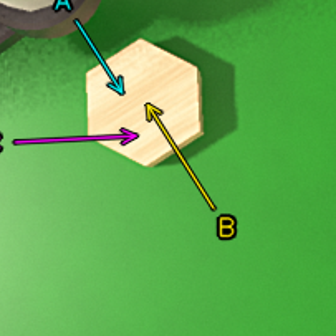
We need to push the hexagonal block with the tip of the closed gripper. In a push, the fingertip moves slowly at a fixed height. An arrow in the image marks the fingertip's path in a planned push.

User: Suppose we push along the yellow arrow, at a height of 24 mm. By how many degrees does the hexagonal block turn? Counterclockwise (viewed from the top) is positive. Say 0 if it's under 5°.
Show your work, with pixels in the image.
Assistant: The push goes from (213, 208) to (147, 105).
In the image, it goes mostly up.
The center of mass is at (145, 104).
The push's line passes through the center of mass.
Pushing up, through the center of mass, slides it with almost no turn.
Answer: 0
